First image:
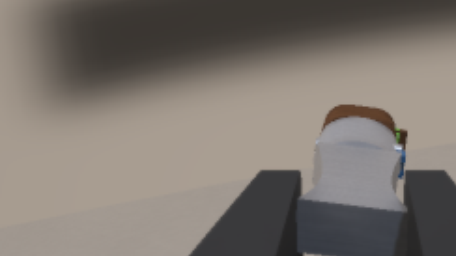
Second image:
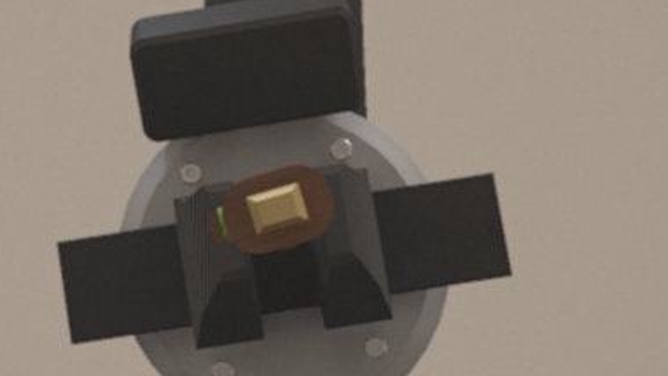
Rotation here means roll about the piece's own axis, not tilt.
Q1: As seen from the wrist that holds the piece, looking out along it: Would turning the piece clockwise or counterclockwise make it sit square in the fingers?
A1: counterclockwise
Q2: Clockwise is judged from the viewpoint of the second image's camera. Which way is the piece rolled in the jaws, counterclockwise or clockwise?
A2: counterclockwise
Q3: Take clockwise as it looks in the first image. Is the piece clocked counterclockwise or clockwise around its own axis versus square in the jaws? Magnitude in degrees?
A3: clockwise, 7°
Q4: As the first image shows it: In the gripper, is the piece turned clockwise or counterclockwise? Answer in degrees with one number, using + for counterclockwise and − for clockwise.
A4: -7
